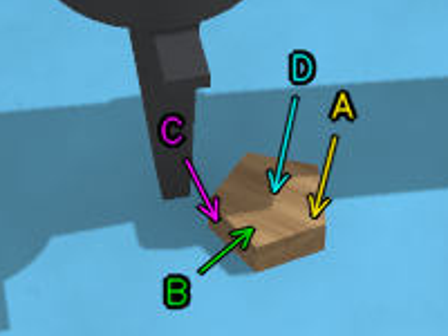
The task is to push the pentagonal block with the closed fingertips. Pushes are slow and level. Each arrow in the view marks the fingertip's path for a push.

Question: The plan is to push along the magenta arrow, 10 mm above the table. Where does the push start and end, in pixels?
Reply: From (186, 160) to (216, 219)

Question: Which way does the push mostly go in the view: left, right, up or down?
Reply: down

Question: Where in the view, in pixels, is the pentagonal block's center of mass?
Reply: (270, 210)

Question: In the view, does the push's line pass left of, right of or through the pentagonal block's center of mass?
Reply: Left of it

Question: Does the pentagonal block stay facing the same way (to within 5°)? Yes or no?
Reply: No
